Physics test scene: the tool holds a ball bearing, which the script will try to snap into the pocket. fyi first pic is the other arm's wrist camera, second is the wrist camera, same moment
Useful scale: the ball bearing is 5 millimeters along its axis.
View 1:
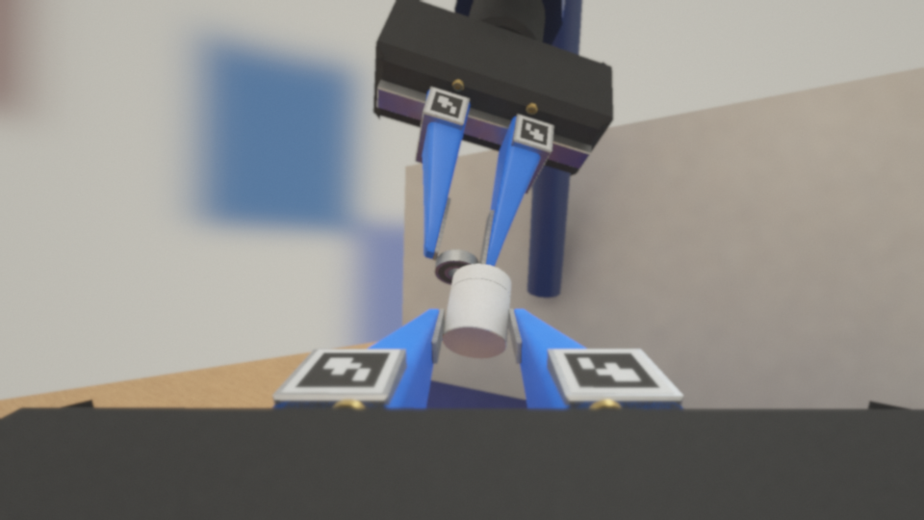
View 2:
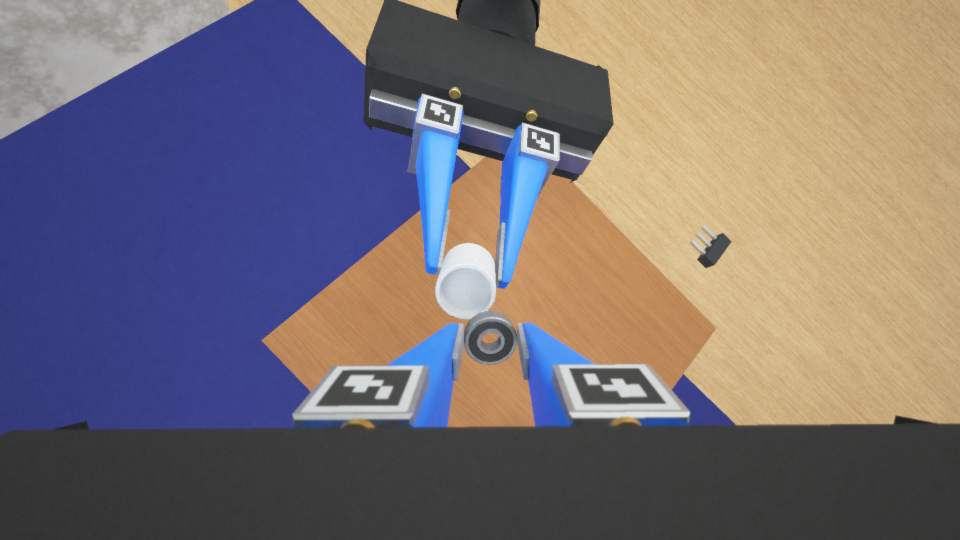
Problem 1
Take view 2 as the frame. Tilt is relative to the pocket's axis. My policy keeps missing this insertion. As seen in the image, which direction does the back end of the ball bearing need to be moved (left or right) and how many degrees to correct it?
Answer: Left, 5 degrees

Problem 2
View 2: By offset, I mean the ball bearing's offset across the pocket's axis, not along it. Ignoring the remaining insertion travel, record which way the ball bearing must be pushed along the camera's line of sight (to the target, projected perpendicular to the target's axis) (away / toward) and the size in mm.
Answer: Toward, 10.3 mm

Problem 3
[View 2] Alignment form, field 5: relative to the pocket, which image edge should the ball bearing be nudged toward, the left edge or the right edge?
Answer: Left edge

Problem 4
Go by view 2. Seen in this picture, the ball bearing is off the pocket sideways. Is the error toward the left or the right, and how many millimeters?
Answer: Toward the right, 8.6 mm

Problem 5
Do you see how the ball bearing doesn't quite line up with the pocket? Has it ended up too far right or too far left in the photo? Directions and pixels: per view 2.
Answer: It's ended up too far right.
